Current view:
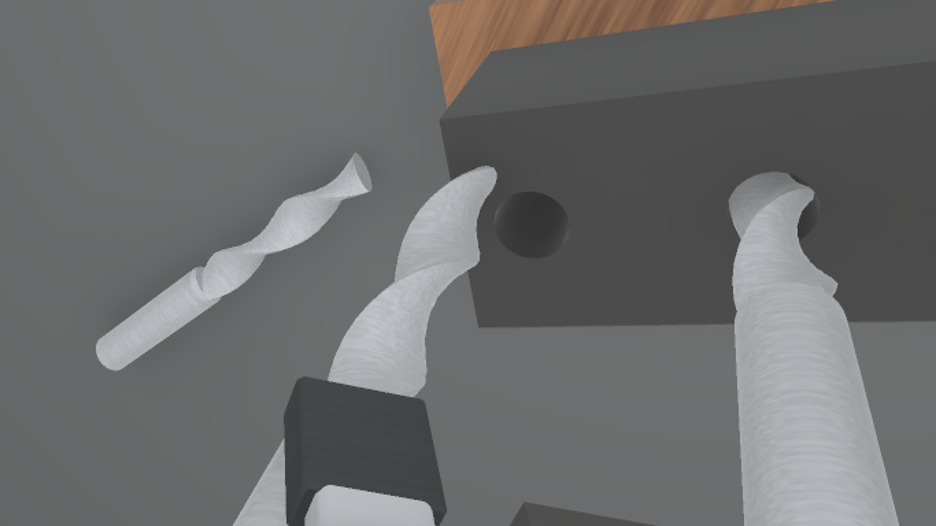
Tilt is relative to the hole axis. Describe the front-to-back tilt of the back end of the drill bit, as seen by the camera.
Leaning away from the camera

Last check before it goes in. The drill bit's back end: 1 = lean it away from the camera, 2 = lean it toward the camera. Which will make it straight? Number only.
2

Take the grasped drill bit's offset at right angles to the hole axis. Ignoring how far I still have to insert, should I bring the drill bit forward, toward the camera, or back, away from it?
I should bring it back.

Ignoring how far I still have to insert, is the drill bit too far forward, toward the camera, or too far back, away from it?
It's too far forward.

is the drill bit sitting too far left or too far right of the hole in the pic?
too far left

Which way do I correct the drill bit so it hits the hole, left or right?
right
